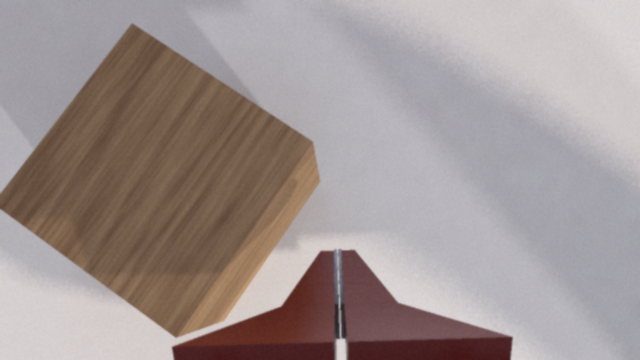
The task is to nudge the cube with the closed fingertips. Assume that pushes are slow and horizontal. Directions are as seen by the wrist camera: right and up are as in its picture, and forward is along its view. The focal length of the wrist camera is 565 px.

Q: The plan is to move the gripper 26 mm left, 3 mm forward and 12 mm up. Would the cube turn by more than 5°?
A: No.

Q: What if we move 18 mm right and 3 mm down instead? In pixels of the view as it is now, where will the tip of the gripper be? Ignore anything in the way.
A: (416, 277)

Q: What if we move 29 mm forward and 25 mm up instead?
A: (334, 162)

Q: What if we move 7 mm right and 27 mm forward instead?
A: (358, 250)

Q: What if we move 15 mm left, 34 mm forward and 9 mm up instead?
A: (283, 214)

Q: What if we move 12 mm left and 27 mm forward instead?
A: (291, 250)

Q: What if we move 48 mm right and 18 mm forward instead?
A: (517, 254)

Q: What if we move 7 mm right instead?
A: (368, 264)
